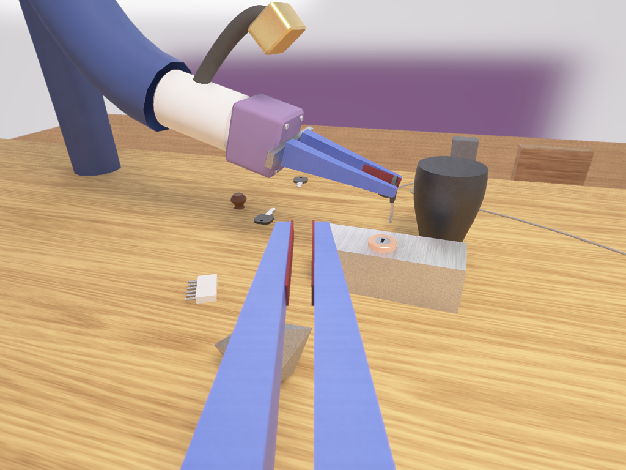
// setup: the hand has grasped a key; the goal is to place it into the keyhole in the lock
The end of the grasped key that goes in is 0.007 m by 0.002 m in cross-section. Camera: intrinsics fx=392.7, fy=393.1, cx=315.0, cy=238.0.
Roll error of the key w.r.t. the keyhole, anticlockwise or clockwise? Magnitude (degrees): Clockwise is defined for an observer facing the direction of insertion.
Unclear from this view: probably between 46 deg clockwise and 11 deg anticlockwise. A closer look or another angle would help.
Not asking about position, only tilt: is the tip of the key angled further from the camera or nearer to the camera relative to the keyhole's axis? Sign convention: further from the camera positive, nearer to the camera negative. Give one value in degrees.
0
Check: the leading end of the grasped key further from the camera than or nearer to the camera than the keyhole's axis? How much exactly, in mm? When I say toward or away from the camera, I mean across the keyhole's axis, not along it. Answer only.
Further, 34.1 mm
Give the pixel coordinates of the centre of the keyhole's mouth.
[382, 240]
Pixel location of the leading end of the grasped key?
[390, 222]
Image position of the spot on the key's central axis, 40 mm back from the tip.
[394, 179]
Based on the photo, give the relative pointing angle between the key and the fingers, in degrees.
74 deg
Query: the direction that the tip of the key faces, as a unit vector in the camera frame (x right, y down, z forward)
[0.01, 0.88, 0.47]
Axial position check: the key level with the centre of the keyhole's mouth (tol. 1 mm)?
Yes
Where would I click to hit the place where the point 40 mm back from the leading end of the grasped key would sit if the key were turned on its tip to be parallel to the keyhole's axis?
[394, 179]
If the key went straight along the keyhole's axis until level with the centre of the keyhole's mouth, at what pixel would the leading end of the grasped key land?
[390, 222]
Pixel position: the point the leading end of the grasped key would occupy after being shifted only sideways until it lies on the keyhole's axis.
[382, 240]
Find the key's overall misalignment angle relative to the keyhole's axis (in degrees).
0 deg
